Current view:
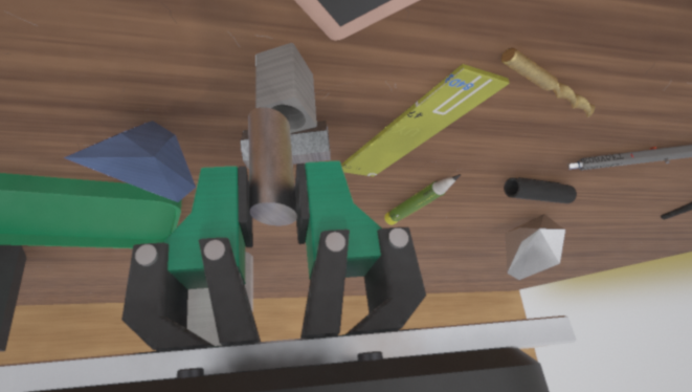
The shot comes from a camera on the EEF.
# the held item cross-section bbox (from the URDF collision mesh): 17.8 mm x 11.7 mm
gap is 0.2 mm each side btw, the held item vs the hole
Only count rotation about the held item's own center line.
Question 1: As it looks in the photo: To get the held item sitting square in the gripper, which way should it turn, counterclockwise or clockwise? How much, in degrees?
Clockwise, 24.8 degrees
